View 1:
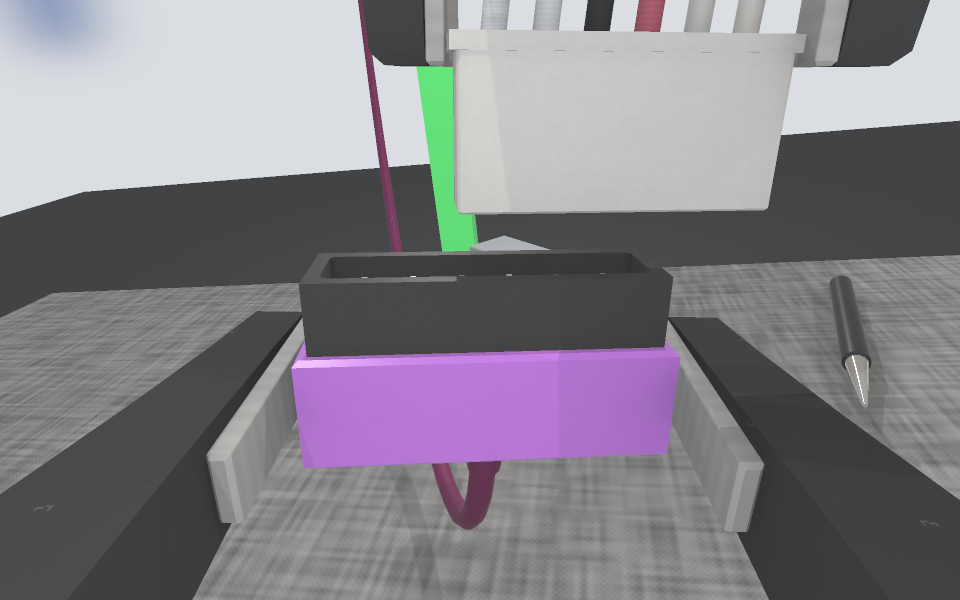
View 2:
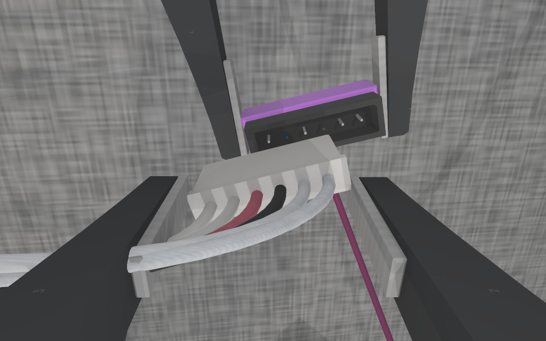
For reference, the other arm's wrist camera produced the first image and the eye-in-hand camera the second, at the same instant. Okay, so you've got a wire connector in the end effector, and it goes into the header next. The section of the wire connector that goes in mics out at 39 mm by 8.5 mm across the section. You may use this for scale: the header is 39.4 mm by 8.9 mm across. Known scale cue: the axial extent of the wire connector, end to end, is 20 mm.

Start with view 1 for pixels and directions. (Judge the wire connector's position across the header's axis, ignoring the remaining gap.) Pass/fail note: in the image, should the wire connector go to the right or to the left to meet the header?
To the left

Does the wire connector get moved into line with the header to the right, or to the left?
left

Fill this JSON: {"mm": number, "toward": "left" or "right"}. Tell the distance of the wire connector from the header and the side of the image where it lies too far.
{"mm": 14.9, "toward": "right"}

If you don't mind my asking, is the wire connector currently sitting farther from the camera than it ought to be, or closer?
farther

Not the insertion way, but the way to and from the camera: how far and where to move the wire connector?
6.8 mm closer to the camera

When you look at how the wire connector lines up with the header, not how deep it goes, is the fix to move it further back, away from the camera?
No
